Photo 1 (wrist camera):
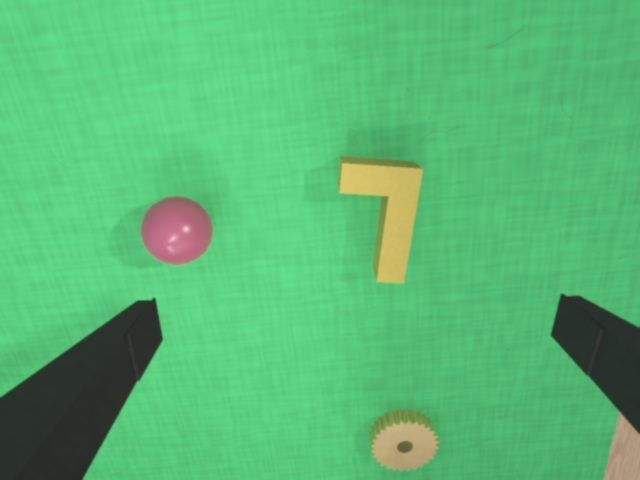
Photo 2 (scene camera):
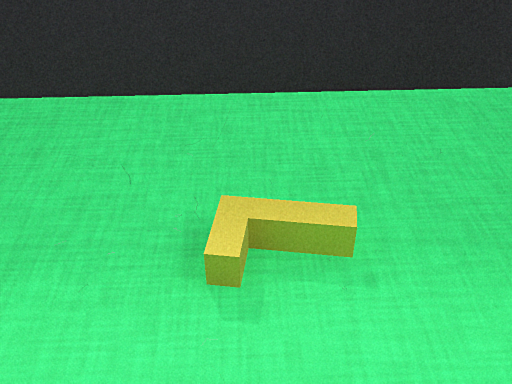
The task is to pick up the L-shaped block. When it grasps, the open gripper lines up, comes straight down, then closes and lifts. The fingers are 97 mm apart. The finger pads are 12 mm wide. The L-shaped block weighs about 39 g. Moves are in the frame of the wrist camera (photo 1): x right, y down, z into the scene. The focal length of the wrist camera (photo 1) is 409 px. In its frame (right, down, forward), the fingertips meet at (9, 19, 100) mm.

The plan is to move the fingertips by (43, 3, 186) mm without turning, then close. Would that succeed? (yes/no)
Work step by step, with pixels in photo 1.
Open fingertips: (325, 272) and (464, 271)
Their height above the table: 6 mm
Way in: clear.
The fingers overlap it by 17 mm from their tips.
Width at the pads: 17 mm
Once gripped, the pads press on it head-on.
Weight: about 39 g
Center of mass: (386, 209), 46 mm horizontally from the middle of where it's gripped
The pads can hold that.
Answer: yes
